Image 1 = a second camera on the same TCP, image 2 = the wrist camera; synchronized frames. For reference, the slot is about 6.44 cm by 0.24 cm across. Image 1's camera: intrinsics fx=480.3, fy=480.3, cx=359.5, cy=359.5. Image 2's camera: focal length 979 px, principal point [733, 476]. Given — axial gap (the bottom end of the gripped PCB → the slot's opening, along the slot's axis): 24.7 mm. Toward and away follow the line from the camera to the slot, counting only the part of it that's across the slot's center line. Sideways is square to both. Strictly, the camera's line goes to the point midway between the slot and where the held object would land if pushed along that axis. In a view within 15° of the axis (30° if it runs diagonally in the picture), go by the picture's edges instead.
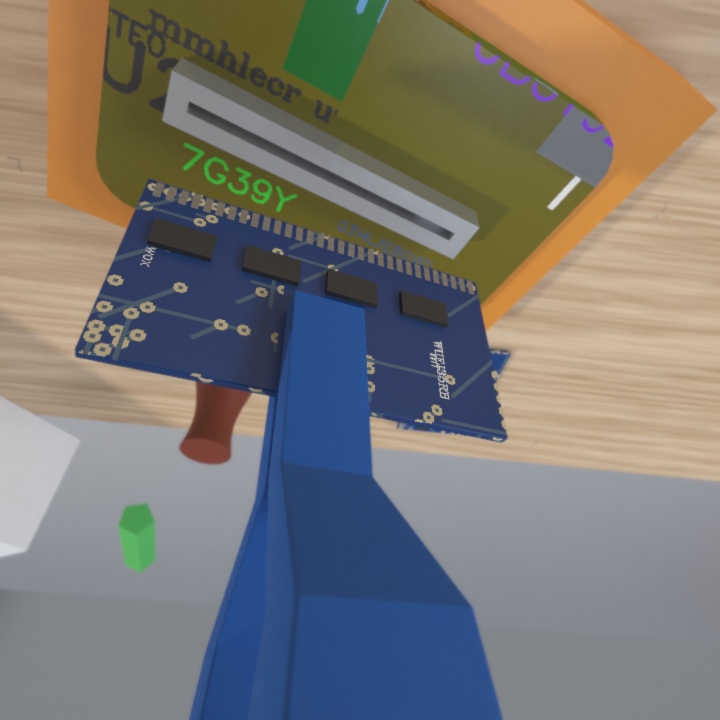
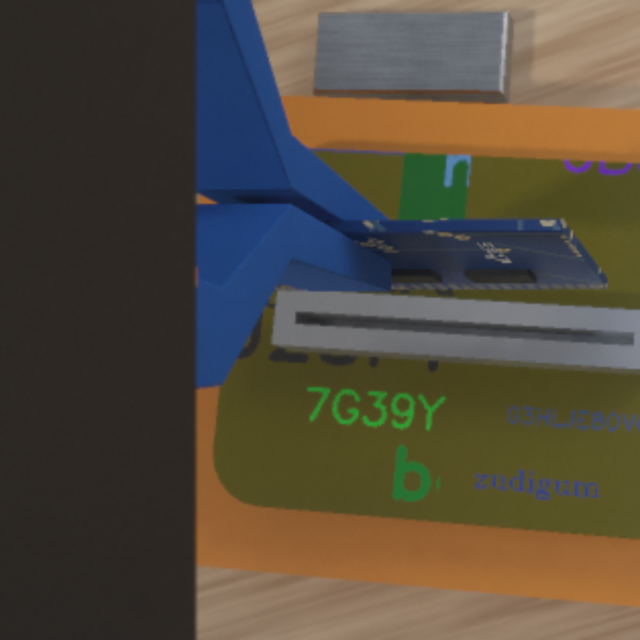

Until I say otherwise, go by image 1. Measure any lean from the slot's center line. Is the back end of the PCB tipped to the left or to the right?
right

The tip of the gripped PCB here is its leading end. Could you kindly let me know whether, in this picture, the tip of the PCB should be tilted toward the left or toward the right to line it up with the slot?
The tip should be tilted toward the right.

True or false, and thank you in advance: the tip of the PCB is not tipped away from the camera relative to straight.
True

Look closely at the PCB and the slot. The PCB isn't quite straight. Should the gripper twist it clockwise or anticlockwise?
clockwise

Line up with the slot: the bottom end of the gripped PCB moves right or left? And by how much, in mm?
left, 1 mm

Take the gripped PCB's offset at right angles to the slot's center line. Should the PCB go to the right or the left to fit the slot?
It should go to the left.

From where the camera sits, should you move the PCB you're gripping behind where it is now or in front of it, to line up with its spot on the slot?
Behind

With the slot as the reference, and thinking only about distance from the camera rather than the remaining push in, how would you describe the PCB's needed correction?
Further from the camera
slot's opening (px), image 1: [332, 178]
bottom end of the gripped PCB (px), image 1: [328, 238]
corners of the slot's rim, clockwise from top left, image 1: [190, 102], [453, 232], [448, 240], [188, 113]
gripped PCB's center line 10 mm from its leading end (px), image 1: [327, 276]
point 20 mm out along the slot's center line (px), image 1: [324, 230]
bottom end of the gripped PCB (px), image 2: [407, 284]
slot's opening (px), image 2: [461, 328]
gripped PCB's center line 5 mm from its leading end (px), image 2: [395, 278]
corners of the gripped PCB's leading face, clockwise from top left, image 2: [216, 280], [600, 278], [600, 288], [216, 290]
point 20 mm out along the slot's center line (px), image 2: [415, 303]
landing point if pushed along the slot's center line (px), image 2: [465, 318]
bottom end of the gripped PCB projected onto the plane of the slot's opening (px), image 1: [338, 172]
